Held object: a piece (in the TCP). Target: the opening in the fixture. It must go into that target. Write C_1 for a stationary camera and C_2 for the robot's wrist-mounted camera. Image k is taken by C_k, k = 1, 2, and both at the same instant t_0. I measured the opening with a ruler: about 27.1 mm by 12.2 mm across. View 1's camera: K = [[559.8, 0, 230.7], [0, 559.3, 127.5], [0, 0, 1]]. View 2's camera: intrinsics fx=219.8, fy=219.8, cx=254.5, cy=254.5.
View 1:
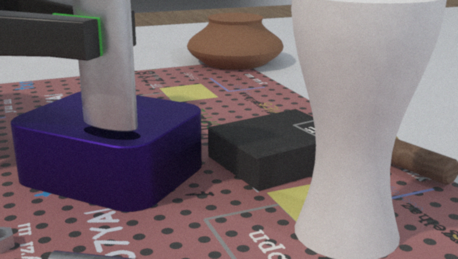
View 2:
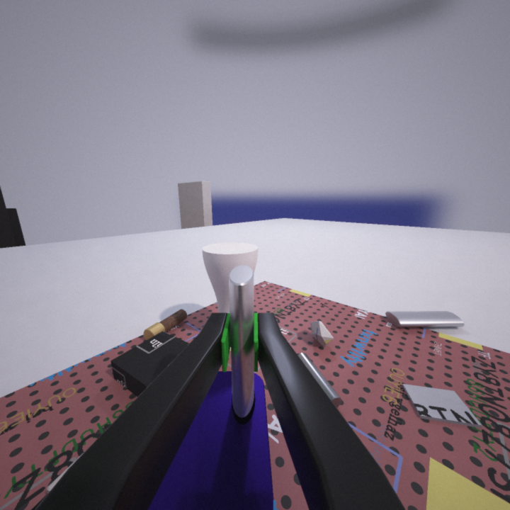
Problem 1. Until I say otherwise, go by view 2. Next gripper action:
It's lined up and straight, so guide it straight in.

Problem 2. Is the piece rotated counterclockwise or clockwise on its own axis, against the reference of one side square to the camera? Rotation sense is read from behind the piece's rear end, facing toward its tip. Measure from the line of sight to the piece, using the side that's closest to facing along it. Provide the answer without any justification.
clockwise
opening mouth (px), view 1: [111, 132]
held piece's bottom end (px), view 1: [110, 125]
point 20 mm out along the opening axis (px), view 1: [108, 85]
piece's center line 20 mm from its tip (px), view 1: [106, 77]
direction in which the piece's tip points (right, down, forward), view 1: [0.00, 0.94, 0.35]
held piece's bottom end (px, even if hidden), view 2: [243, 394]
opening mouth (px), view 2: [243, 398]
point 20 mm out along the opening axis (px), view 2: [242, 366]
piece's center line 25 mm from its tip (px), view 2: [242, 352]
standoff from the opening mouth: 3.2 mm
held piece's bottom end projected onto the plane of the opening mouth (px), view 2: [243, 399]
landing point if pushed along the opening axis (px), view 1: [111, 132]
